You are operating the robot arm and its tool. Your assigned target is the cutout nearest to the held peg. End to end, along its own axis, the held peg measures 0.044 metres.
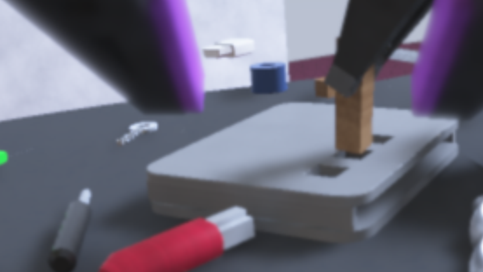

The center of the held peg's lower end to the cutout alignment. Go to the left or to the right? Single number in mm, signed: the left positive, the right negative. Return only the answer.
0

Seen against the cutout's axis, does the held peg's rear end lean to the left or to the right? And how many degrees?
Right, 3 degrees

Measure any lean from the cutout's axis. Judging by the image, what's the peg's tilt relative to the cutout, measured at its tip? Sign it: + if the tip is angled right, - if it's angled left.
-3°

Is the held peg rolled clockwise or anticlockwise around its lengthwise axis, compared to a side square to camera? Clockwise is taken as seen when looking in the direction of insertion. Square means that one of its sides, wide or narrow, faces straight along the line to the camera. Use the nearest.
Clockwise

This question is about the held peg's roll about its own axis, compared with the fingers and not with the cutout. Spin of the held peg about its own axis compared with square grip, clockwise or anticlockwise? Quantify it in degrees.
Hard to tell from this view: somewhere between 21 degrees clockwise and 9 degrees anticlockwise. A closer look or another angle would help.

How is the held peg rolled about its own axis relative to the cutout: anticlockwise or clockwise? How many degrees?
Hard to tell from this view: probably between 25 degrees clockwise and 4 degrees anticlockwise. I'd look again from closer, or from another side.

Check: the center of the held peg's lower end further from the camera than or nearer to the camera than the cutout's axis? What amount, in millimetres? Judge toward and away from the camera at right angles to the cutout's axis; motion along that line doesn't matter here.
Hard to tell from this view: somewhere between 5 mm nearer and 5 mm further. A closer look or another angle would help.
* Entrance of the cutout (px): (352, 153)
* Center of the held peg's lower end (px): (353, 147)
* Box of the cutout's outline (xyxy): [330, 147, 373, 159]
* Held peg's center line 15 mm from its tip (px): (354, 110)
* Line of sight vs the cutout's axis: 73 degrees
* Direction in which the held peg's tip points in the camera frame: [0.00, 0.89, 0.46]
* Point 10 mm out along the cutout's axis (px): (351, 129)
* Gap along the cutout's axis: 2 mm
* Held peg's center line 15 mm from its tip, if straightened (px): (351, 110)
